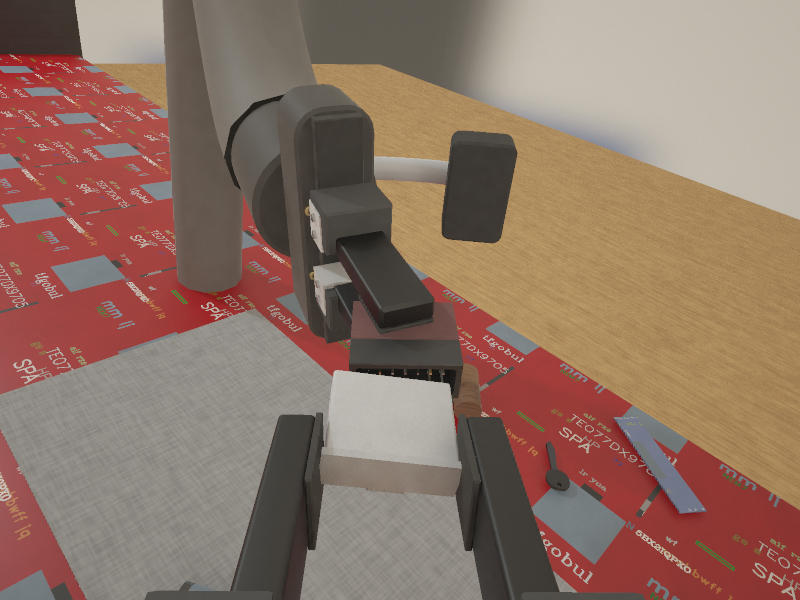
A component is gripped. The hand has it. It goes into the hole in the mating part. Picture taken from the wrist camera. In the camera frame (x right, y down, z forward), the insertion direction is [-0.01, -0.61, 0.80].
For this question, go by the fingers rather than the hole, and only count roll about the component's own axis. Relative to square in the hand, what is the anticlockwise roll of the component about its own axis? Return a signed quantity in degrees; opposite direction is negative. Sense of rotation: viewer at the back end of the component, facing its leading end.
-8
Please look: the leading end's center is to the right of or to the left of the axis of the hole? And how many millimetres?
left, 4.8 mm
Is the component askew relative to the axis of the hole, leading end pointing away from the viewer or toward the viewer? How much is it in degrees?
0°
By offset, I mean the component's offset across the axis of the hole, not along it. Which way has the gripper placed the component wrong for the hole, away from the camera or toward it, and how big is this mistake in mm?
Toward the camera, 17.9 mm.
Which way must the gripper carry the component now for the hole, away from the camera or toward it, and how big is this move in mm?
Away from the camera, 17.9 mm.
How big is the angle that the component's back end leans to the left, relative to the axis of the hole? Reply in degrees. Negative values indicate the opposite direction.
0
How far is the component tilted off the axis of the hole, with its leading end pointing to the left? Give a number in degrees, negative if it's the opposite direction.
0
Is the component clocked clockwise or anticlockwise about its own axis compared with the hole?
clockwise
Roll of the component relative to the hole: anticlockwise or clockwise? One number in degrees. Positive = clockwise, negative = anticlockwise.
8
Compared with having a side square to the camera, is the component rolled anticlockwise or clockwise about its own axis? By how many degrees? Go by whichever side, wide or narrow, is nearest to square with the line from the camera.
clockwise, 10°
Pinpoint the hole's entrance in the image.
(405, 381)
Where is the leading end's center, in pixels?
(389, 389)
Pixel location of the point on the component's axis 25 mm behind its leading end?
(390, 464)
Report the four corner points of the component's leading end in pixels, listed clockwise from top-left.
(334, 368), (450, 383), (441, 409), (330, 396)
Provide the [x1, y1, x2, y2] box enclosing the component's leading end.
[330, 368, 450, 409]
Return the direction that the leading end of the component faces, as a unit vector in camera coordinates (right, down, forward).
[0.00, -0.61, 0.79]
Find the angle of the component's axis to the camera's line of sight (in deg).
46°
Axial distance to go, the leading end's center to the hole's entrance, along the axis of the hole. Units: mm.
21.0 mm
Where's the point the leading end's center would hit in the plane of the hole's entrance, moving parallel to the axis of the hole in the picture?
(389, 341)
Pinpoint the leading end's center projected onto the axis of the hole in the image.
(407, 431)
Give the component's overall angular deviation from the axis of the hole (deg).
0°
